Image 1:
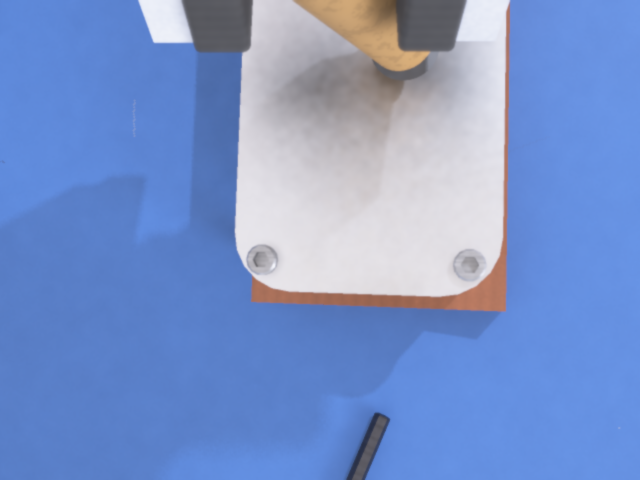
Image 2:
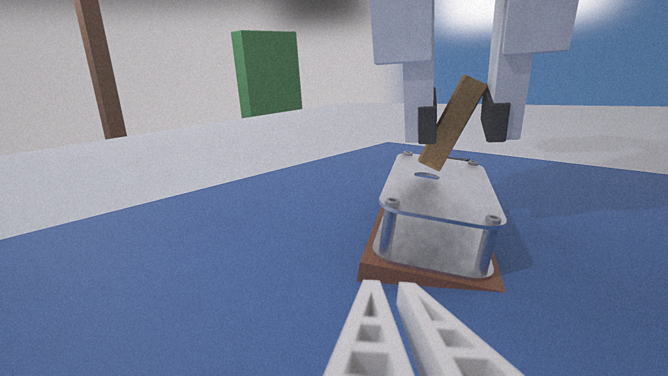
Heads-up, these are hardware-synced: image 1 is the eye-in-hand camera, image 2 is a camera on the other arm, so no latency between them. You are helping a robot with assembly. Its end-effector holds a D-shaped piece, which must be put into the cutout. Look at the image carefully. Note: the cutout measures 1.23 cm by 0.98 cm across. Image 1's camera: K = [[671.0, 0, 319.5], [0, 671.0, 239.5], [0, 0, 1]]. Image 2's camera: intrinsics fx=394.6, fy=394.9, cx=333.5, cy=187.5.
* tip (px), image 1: (403, 36)
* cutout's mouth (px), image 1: (404, 46)
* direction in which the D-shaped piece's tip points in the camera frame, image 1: [0.47, 0.06, 0.88]
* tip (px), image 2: (428, 165)
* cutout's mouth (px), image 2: (426, 175)
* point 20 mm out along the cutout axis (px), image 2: (434, 135)
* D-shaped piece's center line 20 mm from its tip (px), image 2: (449, 127)
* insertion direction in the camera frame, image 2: [-0.09, 0.94, 0.32]
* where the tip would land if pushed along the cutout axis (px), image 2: (426, 175)
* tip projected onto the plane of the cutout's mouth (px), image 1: (404, 47)

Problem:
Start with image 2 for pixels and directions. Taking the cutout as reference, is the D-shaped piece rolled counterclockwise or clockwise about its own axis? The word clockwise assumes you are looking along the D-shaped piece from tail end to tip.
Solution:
counterclockwise

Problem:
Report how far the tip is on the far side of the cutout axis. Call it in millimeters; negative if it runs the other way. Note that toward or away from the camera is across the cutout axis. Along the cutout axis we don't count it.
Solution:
0

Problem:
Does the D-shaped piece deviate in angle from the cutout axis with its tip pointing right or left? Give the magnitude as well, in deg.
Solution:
18 degrees left

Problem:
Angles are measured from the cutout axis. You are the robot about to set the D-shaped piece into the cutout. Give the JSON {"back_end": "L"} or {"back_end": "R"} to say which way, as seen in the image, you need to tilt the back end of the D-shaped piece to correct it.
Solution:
{"back_end": "L"}
